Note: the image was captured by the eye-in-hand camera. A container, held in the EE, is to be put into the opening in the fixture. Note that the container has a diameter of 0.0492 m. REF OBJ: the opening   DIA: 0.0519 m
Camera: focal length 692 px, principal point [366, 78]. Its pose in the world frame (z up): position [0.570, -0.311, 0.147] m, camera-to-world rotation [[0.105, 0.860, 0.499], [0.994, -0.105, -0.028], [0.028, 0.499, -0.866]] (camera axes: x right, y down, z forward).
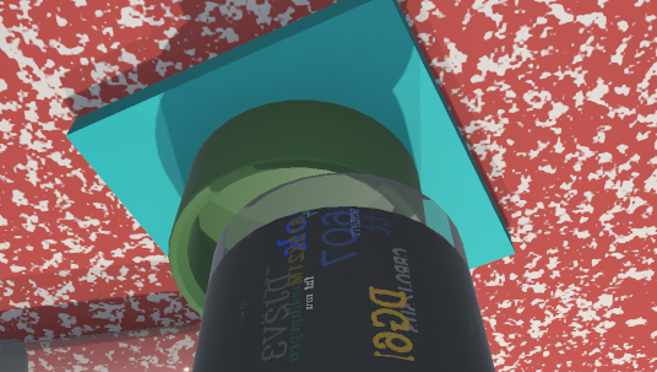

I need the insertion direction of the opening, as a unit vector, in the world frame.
[0.00, 0.00, -1.00]
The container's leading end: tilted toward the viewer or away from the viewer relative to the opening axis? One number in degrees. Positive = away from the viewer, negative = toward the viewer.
0
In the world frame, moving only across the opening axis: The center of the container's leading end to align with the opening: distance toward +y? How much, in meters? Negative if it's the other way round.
-0.0110
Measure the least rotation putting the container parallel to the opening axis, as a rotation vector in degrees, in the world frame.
[2, 0, 0]
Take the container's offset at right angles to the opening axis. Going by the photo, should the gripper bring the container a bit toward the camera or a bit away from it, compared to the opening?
A bit away from the camera, 16.0 mm.
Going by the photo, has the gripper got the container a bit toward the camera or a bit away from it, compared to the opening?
A bit toward the camera, 16.0 mm.
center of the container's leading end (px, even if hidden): [339, 265]
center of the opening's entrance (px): [300, 263]
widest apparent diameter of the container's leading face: 228 px
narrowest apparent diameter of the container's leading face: 167 px
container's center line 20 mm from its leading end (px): [342, 350]
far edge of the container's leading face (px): [335, 342]
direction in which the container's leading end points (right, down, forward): [-0.06, -0.50, 0.86]
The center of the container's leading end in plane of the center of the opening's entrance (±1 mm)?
no
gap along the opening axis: 0.0162 m
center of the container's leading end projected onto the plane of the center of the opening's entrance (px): [340, 211]
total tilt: 2 deg
